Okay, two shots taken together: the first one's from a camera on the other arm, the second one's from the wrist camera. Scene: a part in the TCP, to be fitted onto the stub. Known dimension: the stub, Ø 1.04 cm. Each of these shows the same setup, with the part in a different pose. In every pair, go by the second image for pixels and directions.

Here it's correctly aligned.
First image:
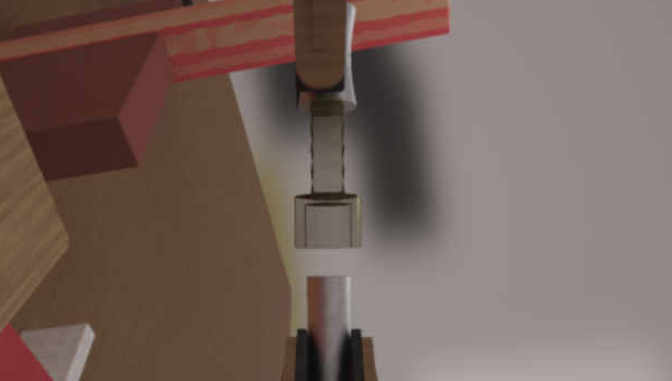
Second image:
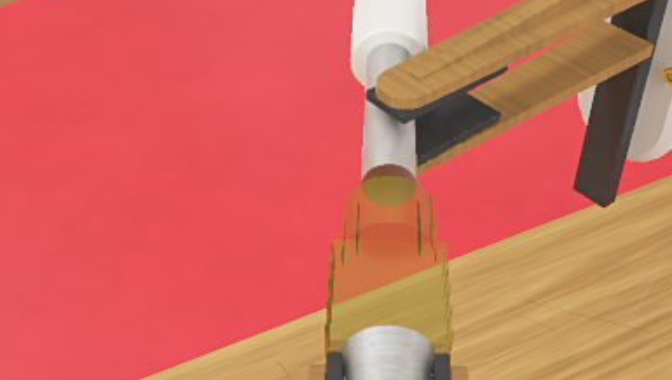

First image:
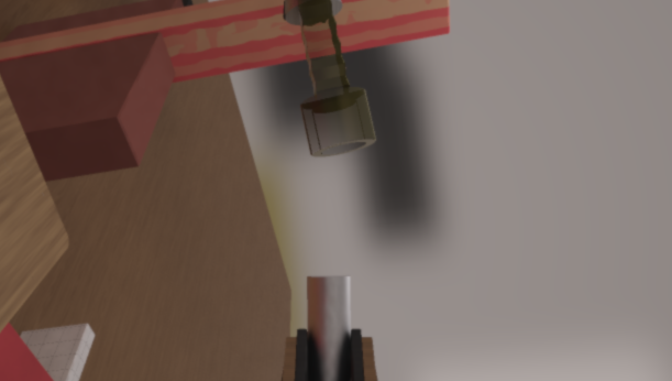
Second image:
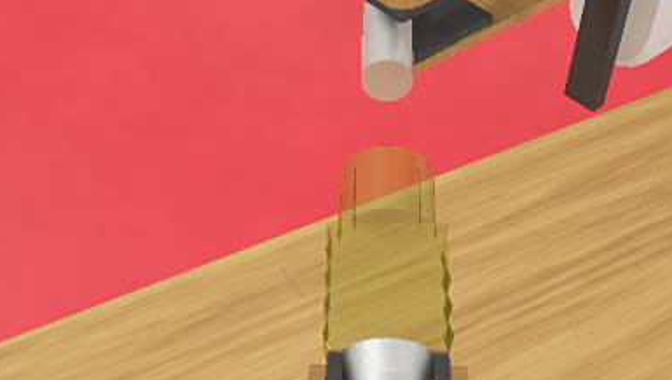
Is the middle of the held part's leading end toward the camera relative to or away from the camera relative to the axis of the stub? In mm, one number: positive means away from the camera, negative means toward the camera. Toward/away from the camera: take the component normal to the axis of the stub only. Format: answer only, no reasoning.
-3.9

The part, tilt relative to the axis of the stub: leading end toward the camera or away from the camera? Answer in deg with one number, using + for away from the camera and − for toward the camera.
-12

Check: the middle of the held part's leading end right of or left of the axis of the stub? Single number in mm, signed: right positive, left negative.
0.0
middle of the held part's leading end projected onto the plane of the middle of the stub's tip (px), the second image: [387, 65]
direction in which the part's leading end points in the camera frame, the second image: [0.02, -0.83, 0.56]

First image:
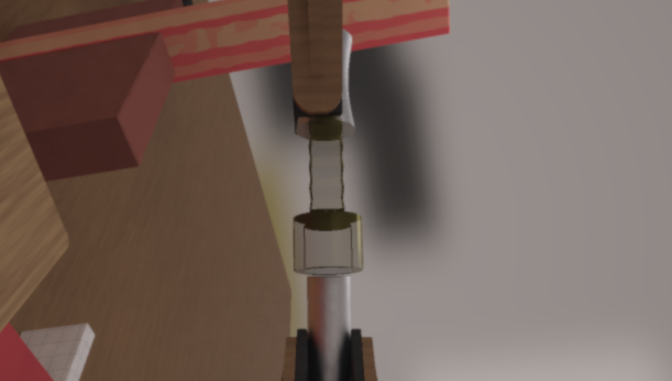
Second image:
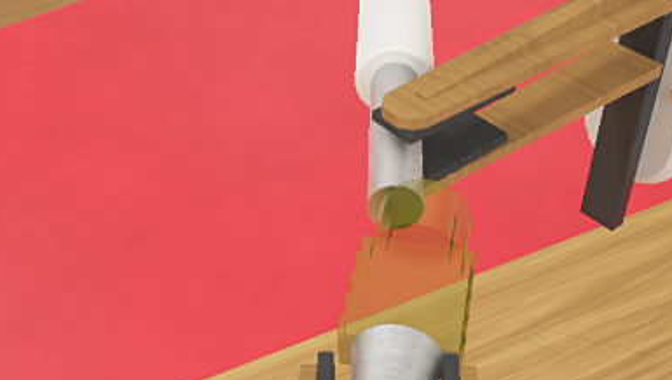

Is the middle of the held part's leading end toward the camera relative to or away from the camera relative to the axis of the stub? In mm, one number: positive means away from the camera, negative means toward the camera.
+0.4

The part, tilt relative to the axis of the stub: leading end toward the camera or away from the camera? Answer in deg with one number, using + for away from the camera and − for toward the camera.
0

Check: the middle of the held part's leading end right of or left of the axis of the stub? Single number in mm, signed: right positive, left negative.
+5.5
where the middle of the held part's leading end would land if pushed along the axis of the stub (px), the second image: [425, 208]
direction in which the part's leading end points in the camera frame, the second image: [0.18, -0.62, 0.77]
